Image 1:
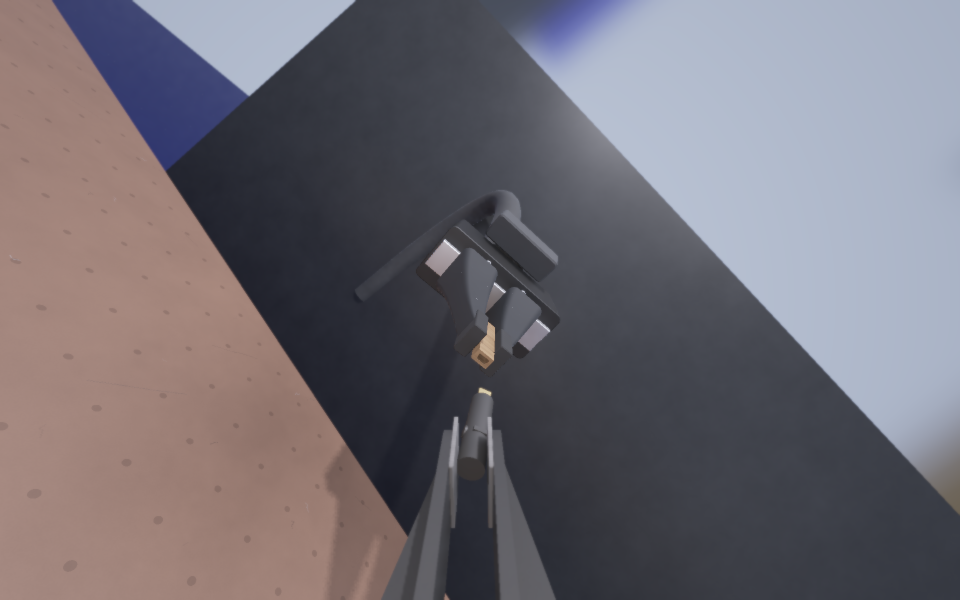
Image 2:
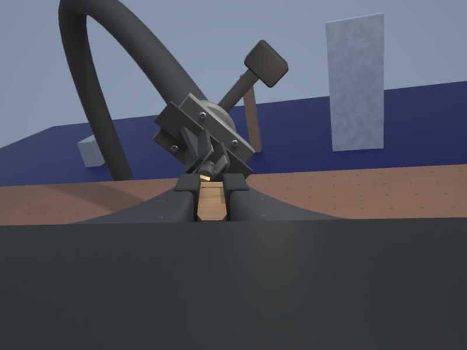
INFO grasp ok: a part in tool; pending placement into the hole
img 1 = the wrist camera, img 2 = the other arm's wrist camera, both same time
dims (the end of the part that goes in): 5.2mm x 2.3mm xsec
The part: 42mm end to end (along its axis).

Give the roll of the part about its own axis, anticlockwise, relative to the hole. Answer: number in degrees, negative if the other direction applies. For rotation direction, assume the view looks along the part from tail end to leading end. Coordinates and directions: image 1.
+17
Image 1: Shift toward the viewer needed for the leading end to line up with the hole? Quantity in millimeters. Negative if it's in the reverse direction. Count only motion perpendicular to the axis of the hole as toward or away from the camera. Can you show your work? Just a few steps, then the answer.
Image 1: leading end at [484, 392], hole at [482, 359]
Image 2: leading end at [203, 181], hole at [211, 188]
Let g be the gap along the axis, d the offset away from image 1's camera, and s the offset to the right in image 1
s ≈ 2.1 mm
In image 1 it looks 13.3 mm out along the axis: 0.46 g + 0.89 d - 0.01 s = 13.3
In image 2 it looks 3.8 mm out along the axis: 0.25 g - 0.78 d + 0.57 s = 3.8
Solving: g = 21.9 mm, d = 3.7 mm
Final answer: +3.7
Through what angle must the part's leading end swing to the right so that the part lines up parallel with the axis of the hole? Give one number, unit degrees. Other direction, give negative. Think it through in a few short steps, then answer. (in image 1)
Leading end at [484, 392]
30 mm back along its center line: [475, 441]
If it were straight, that would be at [480, 441]
The difference has a component of 5.1 px to the left
At about 2.98 px/mm, that's 5.1 / 2.98 = 1.7 mm
Its tail end leans asin(1.7 / 30) = 3° that way, so its leading end points to the right
Final answer: -3
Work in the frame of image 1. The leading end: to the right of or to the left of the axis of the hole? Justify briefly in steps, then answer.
Leading end at [484, 392], hole at [482, 359]
Gap along the axis ≈ 21.8 mm
Pushed straight in, it lands at [486, 366]
Its miss has a component of 4.3 px to the right
Scale that way ≈ 2.11 px/mm
Offset = 4.3 / 2.11 = 2.0 mm
Final answer: Right
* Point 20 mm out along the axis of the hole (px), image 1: [480, 381]
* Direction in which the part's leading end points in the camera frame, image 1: [0.11, -0.31, 0.95]
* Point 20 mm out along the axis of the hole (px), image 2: [211, 178]
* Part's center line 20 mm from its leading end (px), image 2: [205, 174]
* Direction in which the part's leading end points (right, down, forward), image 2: [0.02, 0.17, -0.98]
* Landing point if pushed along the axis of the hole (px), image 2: [202, 193]
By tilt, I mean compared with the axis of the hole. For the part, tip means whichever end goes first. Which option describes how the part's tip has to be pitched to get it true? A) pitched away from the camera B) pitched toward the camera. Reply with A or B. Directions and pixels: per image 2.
A
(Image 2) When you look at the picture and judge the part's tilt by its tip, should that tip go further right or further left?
The tip should go further right.
